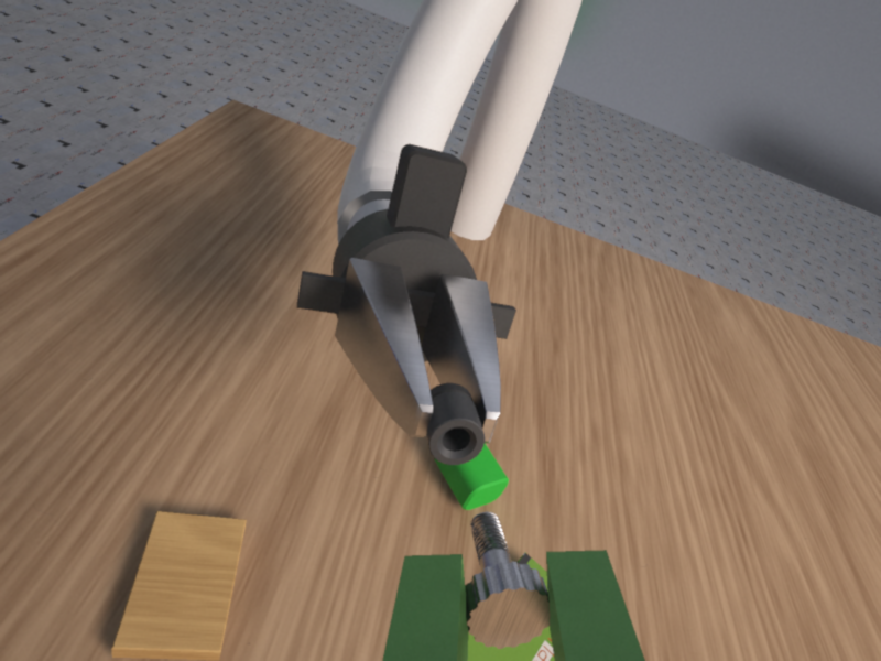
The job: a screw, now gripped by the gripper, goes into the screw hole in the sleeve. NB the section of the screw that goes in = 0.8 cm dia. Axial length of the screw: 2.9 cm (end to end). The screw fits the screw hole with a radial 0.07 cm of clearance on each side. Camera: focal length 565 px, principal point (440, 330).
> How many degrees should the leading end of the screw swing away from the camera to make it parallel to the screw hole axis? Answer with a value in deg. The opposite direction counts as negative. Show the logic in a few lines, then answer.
Leading end at (484, 522)
20 mm back along its center line: (501, 585)
If it were straight, that would be at (501, 585)
The difference has a component of 0.0 px towards the camera
At about 2.97 px/mm, that's 0.0 / 2.97 = 0.0 mm
Its tail end leans asin(0.0 / 20) = 0° that way
Final answer: 0
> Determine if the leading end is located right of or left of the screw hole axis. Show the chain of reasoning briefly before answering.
Leading end at (484, 522), screw hole at (457, 442)
Gap along the axis ≈ 36.5 mm
Pushed straight in, it lands at (461, 439)
Its miss has a component of 5.6 px right
Scale that way ≈ 3.11 px/mm
Offset = 5.6 / 3.11 = 1.8 mm
Final answer: Right
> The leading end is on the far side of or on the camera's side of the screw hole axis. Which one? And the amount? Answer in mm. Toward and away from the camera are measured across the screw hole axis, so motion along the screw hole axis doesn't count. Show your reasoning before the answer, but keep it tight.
Leading end at (484, 522), screw hole at (457, 442)
Gap along the axis ≈ 36.5 mm
Pushed straight in, it lands at (461, 439)
Its miss has a component of 2.5 px towards the camera
Scale that way ≈ 2.51 px/mm
Offset = 2.5 / 2.51 = 1.0 mm
Final answer: 1.0 mm to the camera's side
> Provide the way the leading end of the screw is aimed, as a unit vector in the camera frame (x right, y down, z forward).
[-0.13, -0.43, 0.89]
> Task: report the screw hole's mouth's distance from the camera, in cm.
18.5 cm
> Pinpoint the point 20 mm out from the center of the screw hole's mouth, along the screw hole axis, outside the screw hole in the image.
(467, 484)
